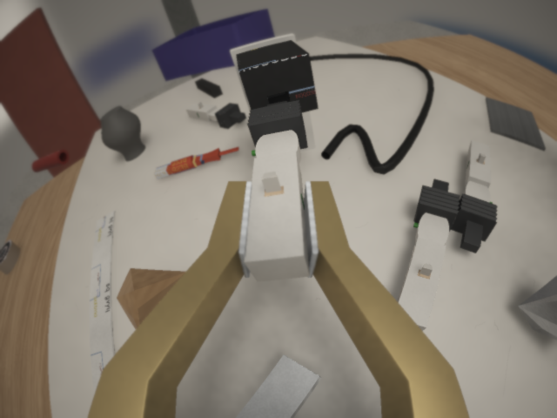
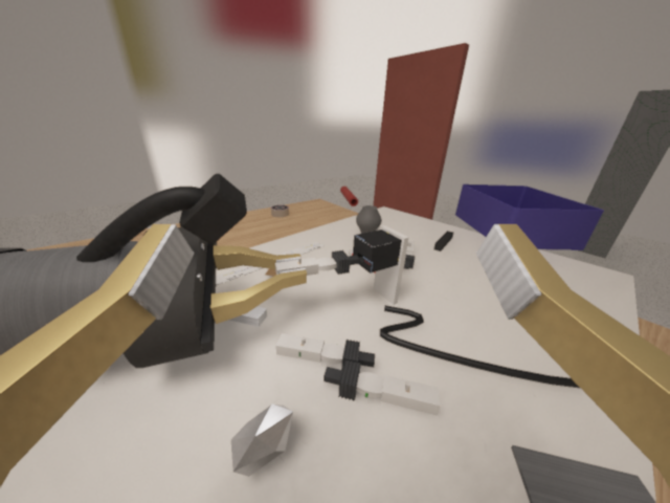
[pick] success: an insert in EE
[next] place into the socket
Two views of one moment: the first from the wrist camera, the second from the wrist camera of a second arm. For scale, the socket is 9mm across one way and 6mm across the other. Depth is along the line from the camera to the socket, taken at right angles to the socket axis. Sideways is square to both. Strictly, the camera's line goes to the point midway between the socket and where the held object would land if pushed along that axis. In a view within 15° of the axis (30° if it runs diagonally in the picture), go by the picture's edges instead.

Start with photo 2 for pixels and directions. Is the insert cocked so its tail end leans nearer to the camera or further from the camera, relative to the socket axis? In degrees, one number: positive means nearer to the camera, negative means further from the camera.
-9
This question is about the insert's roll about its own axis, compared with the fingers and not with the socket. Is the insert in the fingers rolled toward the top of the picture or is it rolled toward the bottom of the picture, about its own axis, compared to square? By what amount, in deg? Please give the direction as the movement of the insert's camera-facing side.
Up, 13 degrees
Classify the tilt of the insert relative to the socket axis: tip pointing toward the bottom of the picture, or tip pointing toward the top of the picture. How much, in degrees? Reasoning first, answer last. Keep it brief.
Tip at [358, 259]
50 mm back along its center line: [304, 267]
If it were straight, that would be at [308, 272]
The difference has a component of 5.7 px toward the top of the picture
At about 1.19 px/mm, that's 5.7 / 1.19 = 4.8 mm
Its tail end leans asin(4.8 / 50) = 6° that way, so its tip points toward the bottom of the picture
=> Down, 6 degrees
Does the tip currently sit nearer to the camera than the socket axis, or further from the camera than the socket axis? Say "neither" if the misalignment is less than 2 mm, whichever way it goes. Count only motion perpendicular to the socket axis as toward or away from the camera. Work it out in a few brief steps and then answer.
Photo 2: tip at [358, 259], socket at [360, 257]
Photo 1: tip at [278, 107], socket at [279, 100]
Let g be the gap along the axis, d the offset away from photo 2's camera, and s the offset downward in photo 2
s ≈ 1.6 mm
In photo 2 it looks 2.4 mm out along the axis: 0.85 g + 0.53 d = 2.4
In photo 1 it looks -1.7 mm across the axis (right is positive): -0.92 d + 0.39 s = -1.7
Solving: g = 1.2 mm, d = 2.5 mm
=> Further
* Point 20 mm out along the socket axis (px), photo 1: [289, 121]
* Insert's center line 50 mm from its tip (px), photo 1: [278, 191]
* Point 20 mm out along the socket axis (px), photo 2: [341, 261]
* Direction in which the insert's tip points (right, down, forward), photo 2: [0.94, -0.12, 0.31]
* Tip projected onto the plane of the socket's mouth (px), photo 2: [359, 259]
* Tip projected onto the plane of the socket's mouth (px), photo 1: [277, 106]
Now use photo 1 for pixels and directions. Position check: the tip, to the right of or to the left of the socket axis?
Left
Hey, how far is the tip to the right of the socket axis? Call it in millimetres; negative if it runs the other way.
-1.7
